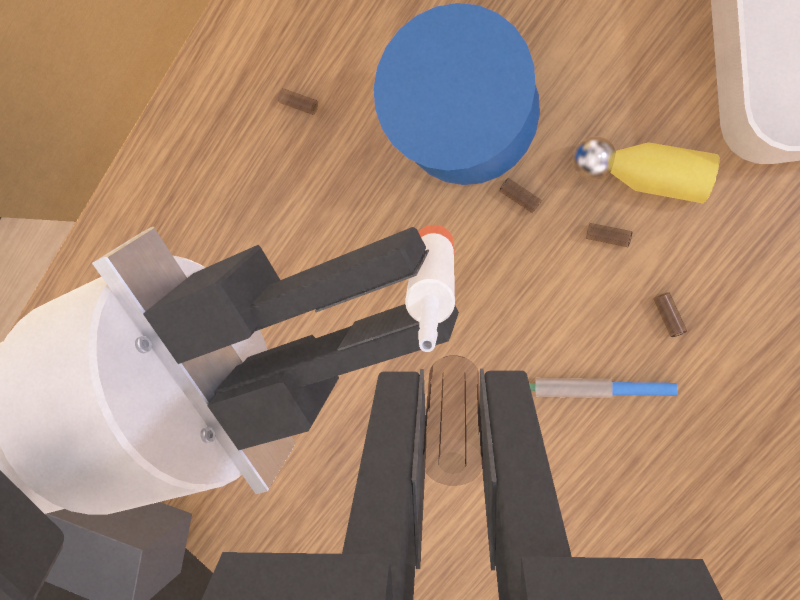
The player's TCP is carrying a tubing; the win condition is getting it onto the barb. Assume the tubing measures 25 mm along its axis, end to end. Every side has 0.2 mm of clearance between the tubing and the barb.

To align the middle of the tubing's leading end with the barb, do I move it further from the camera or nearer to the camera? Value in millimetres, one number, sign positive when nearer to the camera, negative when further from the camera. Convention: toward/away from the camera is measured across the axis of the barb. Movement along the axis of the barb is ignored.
2.4
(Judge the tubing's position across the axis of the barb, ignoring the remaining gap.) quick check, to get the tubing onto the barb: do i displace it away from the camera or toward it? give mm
toward the camera, 2.4 mm
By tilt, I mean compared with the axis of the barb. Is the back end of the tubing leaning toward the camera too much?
No
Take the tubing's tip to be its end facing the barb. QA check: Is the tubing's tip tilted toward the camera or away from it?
The tip is tilted 4° toward the camera.
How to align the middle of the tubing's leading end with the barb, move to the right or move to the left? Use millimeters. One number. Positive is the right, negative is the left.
-5.6
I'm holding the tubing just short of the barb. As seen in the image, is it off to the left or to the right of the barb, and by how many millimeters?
To the right, 5.6 mm
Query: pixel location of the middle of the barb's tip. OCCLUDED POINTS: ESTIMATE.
(427, 345)
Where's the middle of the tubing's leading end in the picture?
(454, 375)
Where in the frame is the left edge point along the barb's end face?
(419, 344)
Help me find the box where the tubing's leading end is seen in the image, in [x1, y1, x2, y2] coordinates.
[429, 354, 479, 396]
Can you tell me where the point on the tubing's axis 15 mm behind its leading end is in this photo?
(453, 423)
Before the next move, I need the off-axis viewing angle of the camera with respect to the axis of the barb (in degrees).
27
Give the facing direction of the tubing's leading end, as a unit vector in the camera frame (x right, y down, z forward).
[0.09, -0.46, 0.88]
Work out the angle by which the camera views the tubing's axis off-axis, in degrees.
34
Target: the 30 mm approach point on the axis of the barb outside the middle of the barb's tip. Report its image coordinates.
(421, 428)
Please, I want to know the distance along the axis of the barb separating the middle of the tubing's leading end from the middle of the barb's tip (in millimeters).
8.2
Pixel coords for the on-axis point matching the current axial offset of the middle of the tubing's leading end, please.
(425, 364)
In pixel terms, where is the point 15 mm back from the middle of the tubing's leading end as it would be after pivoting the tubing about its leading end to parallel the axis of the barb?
(454, 418)
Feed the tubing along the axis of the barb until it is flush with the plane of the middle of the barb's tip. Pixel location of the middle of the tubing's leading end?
(453, 356)
